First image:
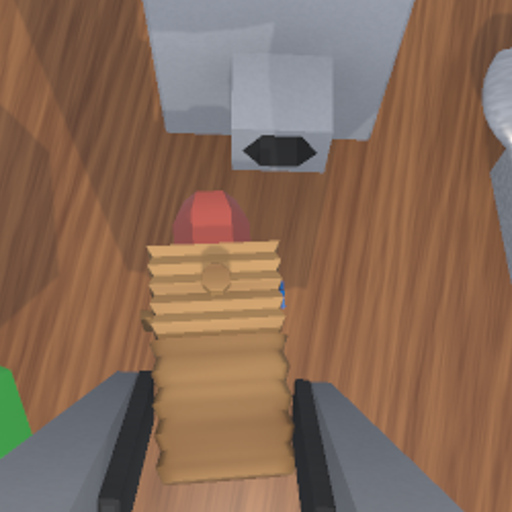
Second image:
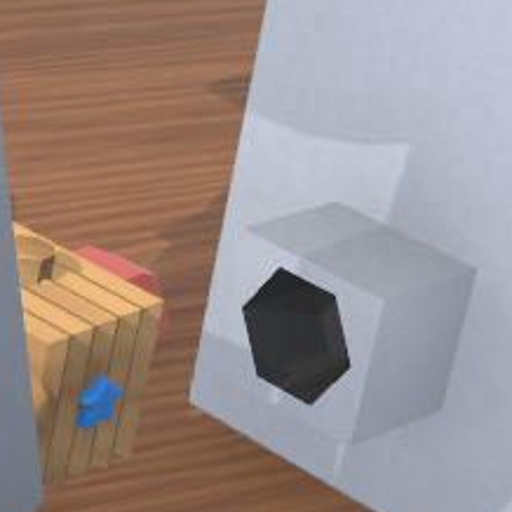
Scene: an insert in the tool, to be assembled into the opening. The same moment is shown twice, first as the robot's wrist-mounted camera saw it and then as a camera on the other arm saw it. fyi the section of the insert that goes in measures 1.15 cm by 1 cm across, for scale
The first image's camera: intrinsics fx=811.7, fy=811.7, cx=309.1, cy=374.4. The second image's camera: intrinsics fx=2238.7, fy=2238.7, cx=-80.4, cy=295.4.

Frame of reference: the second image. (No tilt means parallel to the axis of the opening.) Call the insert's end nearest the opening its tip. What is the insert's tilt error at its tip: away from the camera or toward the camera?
The tip is off by 4° away from the camera.
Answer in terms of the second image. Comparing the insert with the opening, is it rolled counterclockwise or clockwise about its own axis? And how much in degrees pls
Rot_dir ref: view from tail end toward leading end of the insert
Clockwise, 2°
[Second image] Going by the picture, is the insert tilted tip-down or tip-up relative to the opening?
tip-up
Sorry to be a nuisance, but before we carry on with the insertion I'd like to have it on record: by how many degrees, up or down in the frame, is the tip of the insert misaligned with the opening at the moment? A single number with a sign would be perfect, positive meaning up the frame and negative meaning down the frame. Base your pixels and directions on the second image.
+3°
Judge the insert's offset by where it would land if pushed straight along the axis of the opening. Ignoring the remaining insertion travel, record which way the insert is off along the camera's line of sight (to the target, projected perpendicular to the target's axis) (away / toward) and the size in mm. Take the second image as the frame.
Away, 8.3 mm
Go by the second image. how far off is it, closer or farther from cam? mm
farther, 8.3 mm
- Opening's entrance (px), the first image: (280, 151)
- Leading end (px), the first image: (209, 200)
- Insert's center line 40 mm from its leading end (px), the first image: (227, 462)
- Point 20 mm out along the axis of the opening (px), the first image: (279, 274)
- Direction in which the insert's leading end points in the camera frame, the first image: [-0.09, -0.98, 0.19]
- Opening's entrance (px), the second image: (295, 336)
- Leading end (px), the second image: (131, 302)
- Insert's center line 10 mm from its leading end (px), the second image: (54, 332)
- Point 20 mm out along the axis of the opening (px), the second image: (129, 393)
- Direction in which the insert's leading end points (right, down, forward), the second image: [0.69, -0.24, 0.68]
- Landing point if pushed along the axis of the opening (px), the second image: (200, 282)
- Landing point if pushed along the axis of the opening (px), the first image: (210, 148)
